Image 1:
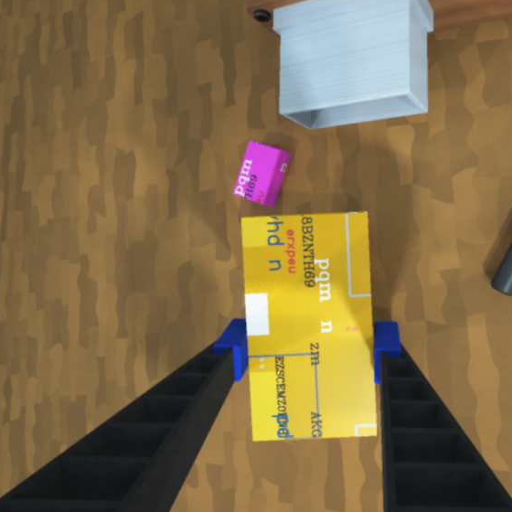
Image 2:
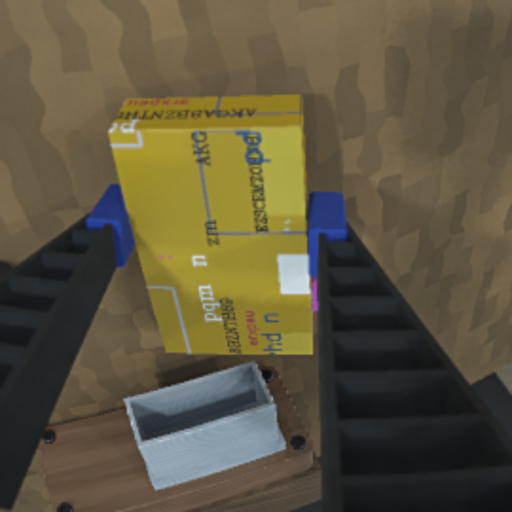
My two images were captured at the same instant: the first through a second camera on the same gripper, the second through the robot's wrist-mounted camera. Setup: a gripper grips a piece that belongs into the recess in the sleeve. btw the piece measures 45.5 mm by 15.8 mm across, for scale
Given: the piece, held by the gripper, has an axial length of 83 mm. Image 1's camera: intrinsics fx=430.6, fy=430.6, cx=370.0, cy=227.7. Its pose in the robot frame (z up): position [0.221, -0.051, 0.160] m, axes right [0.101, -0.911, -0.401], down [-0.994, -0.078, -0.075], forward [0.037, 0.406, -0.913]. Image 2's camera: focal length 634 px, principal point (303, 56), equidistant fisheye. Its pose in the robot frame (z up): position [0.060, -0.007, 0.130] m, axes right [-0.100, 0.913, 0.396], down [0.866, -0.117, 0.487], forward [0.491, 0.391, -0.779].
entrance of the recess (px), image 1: (353, 113)
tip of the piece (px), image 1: (307, 214)
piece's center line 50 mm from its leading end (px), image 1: (313, 344)
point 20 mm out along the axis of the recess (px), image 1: (353, 166)
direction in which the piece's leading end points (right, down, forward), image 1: [-0.04, -1.00, -0.04]
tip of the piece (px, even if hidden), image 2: (240, 336)
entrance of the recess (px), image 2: (198, 403)
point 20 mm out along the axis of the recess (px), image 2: (190, 376)
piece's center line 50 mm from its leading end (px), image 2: (221, 217)
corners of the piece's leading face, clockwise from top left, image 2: (175, 317), (311, 318), (311, 354), (168, 352)
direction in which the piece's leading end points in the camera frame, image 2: [0.04, 0.90, 0.43]
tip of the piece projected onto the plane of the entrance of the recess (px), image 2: (248, 389)
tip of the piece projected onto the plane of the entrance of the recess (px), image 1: (308, 119)
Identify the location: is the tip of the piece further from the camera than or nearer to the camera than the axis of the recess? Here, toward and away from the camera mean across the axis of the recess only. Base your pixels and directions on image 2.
further
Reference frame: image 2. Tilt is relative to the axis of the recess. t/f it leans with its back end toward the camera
false
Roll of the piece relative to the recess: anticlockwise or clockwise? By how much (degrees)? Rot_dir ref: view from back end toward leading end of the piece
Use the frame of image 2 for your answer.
clockwise, 24°
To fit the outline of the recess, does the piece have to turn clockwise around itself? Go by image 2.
no
